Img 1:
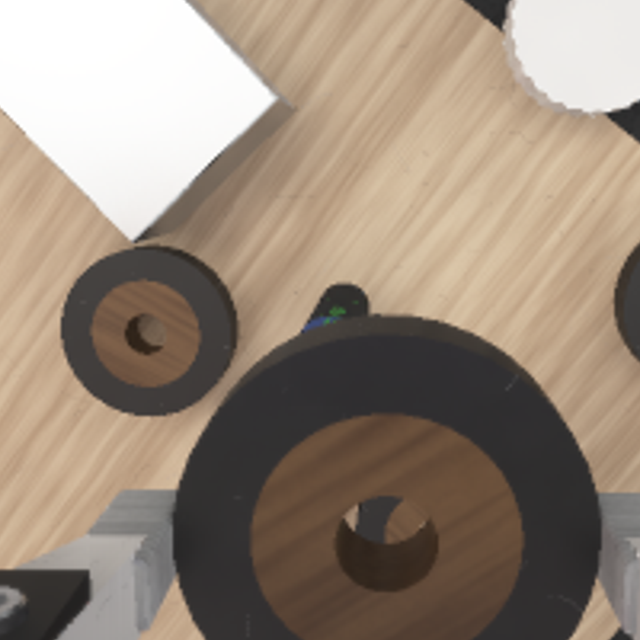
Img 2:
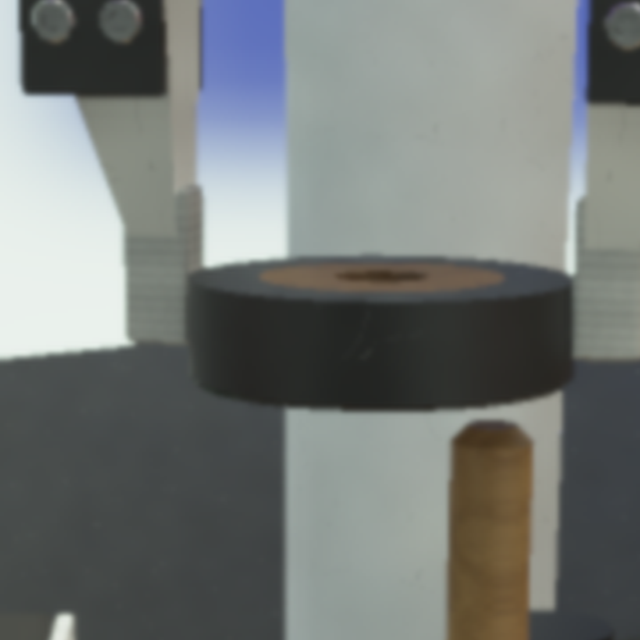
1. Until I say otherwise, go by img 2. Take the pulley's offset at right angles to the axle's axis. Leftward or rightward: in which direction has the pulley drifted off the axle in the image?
Leftward
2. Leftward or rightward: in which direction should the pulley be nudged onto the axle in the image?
Rightward
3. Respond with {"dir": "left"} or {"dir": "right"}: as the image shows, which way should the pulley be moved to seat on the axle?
{"dir": "right"}
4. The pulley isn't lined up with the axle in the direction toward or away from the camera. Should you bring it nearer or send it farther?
Nearer
